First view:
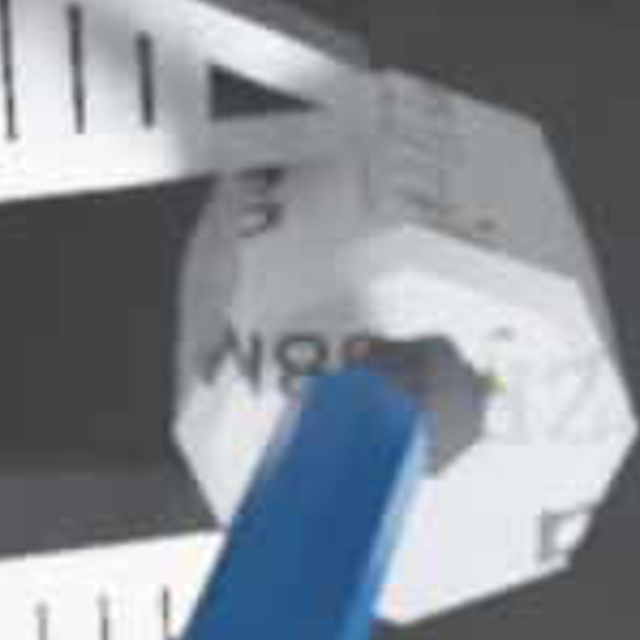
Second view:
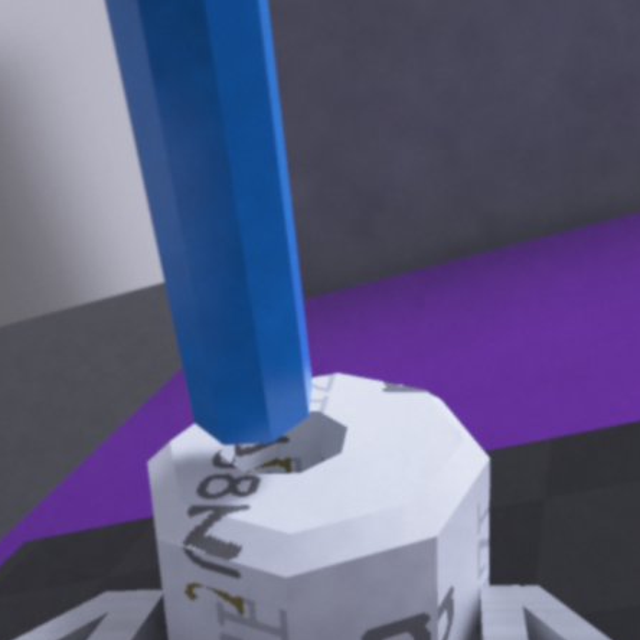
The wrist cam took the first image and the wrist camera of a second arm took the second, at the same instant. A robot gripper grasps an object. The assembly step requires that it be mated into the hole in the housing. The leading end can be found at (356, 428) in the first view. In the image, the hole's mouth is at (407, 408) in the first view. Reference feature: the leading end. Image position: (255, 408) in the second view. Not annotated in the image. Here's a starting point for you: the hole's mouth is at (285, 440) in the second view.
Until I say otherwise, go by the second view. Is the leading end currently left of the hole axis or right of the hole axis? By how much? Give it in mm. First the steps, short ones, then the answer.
Leading end at (255, 408), hole at (285, 440)
Gap along the axis ≈ 4.8 mm
Pushed straight in, it lands at (260, 462)
Its miss has a component of 27.2 px left
Scale that way ≈ 12.62 px/mm
Offset = 27.2 / 12.62 = 2.2 mm
So: left, 2.2 mm
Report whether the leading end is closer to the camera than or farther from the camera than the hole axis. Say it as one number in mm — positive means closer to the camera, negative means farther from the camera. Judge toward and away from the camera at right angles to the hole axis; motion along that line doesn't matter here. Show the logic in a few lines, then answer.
The second view: leading end at (255, 408), hole at (285, 440)
The first view: leading end at (356, 428), hole at (407, 408)
Let g be the gap along the axis, d the offset away from the second view's camera, and s the offset to the right in the second view
s ≈ -2.2 mm
In the second view it looks 2.7 mm out along the axis: 0.87 g + 0.5 d + 0.01 s = 2.7
In the first view it looks -3.1 mm across the axis (right is positive): 0.99 d + 0.13 s = -3.1
Solving: g = 4.8 mm, d = -2.8 mm
So: 2.8
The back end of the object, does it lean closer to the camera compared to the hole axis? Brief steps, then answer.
If it were straight, the object would be seen about 62° from end-on
It's seen about 49° from end-on
Its back end leans 62 - 49 = 13° closer to the camera, so its leading end points farther from the camera
So: yes
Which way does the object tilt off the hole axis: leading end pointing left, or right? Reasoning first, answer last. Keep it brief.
Leading end at (255, 408)
30 mm back along its center line: (195, 36)
If it were straight, that would be at (225, 16)
The difference has a component of 28.0 px left
At about 16.07 px/mm, that's 28.0 / 16.07 = 1.7 mm
Its back end leans asin(1.7 / 30) = 3° that way, so its leading end points right
So: right
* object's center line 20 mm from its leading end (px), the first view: (281, 615)
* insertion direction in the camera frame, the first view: [0.04, -0.48, 0.88]
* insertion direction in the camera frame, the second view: [0.00, 0.96, 0.27]
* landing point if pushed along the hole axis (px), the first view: (353, 389)
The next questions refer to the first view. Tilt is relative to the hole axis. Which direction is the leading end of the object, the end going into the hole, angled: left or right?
right
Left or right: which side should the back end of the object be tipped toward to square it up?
Right
